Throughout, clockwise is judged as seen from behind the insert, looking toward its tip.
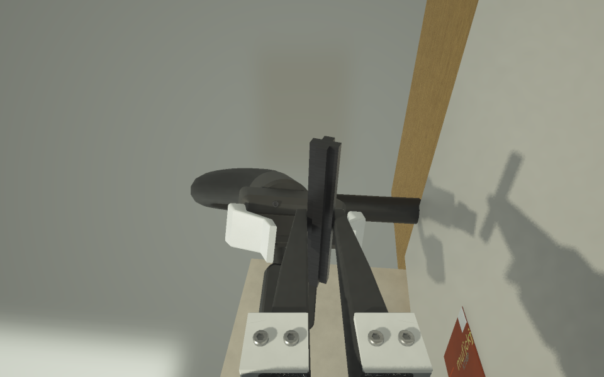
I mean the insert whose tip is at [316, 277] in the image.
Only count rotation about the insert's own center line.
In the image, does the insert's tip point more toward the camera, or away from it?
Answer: Away
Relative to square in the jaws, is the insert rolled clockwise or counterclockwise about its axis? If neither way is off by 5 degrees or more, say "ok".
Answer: Clockwise
